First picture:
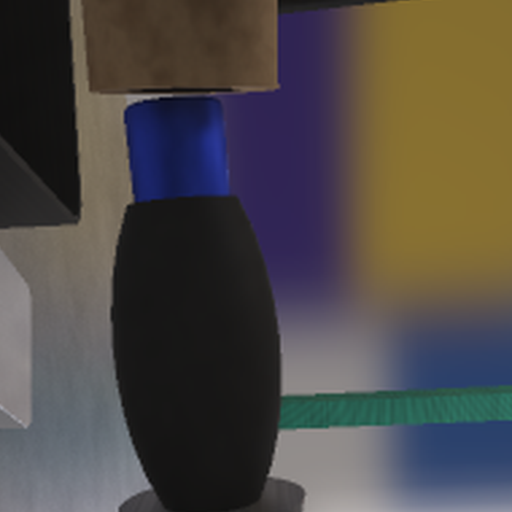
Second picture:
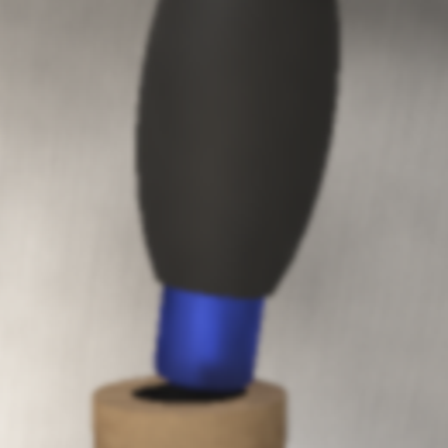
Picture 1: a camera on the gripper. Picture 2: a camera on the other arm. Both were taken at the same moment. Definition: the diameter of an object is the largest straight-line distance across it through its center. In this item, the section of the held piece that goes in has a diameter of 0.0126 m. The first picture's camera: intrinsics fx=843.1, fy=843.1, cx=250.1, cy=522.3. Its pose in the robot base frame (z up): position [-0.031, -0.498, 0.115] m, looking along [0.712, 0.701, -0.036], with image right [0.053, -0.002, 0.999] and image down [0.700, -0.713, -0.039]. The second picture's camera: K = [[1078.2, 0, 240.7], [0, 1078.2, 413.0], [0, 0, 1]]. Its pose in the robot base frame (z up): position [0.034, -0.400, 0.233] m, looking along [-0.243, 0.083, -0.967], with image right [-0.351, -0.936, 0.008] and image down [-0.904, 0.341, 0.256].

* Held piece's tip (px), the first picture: (172, 105)
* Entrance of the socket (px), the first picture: (184, 90)
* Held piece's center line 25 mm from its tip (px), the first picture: (193, 308)
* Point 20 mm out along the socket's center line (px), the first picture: (191, 254)
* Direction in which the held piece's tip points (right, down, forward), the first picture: [-0.08, -0.95, -0.30]
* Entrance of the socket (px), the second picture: (189, 392)
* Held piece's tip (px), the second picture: (203, 376)
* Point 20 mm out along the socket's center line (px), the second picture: (187, 226)
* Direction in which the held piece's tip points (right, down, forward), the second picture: [-0.13, 0.95, 0.29]
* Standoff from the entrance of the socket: 1.7 mm
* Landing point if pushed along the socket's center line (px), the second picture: (203, 390)
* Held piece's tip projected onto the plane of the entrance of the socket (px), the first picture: (172, 90)
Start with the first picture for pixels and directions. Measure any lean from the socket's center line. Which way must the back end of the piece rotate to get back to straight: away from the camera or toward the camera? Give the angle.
Away from the camera, 8°
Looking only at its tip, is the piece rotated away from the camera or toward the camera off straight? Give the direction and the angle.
Away from the camera, 8°
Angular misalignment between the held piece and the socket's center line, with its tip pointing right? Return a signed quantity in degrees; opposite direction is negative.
-3
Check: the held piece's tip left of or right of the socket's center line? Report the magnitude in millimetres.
Left, 1.5 mm
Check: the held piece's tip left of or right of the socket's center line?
Left
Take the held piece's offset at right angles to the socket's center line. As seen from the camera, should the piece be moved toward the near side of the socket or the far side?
far
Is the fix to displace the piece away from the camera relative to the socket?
Yes
